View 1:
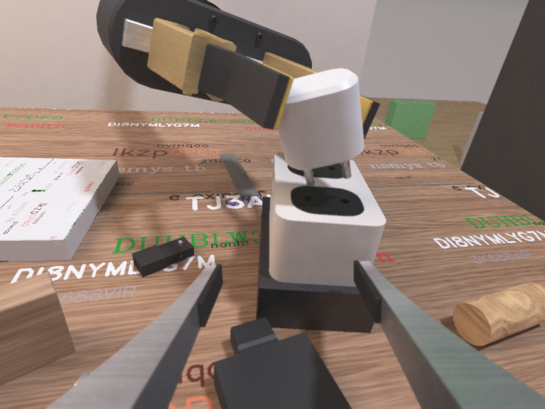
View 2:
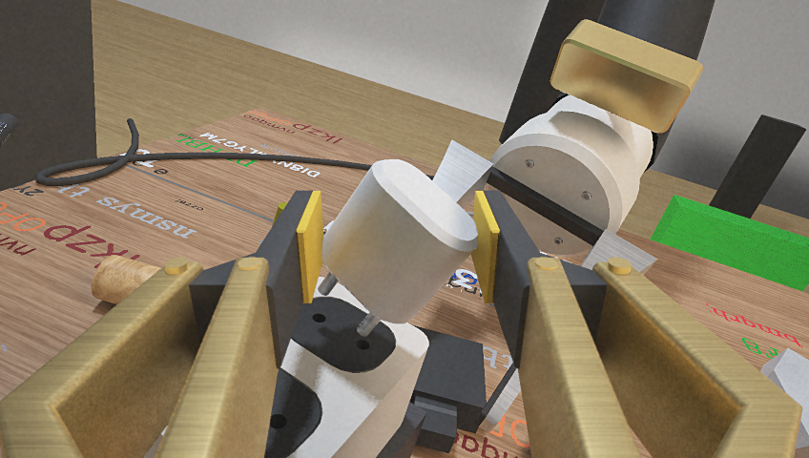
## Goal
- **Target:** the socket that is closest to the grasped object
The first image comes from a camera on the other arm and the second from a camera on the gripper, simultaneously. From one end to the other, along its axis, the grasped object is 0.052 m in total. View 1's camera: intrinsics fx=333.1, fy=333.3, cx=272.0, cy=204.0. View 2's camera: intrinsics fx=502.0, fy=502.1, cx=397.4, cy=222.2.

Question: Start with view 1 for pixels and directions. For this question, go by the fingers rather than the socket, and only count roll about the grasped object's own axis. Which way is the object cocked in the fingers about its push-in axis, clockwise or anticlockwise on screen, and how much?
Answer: clockwise, 32°

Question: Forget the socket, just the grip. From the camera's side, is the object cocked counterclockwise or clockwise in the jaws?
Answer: clockwise

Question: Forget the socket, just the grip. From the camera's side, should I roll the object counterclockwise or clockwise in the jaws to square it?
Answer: counterclockwise

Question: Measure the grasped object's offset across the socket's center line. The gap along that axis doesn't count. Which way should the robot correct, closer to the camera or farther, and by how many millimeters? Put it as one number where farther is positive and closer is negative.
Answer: -2.3 mm

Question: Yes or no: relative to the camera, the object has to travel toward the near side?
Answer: Yes

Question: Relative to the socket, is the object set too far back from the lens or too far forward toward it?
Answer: Too far back from the lens, 2.3 mm.

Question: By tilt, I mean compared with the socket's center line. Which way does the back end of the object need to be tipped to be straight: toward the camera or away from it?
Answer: The back end needs to be tipped away from the camera.

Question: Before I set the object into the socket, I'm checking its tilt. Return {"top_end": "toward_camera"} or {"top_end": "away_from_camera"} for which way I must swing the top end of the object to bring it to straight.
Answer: {"top_end": "away_from_camera"}

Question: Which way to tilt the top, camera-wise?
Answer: Away from the camera.

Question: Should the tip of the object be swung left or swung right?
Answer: It should be swung left.

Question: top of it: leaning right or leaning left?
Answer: left

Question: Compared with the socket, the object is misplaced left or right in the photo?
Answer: Left

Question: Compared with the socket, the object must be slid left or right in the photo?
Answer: Right
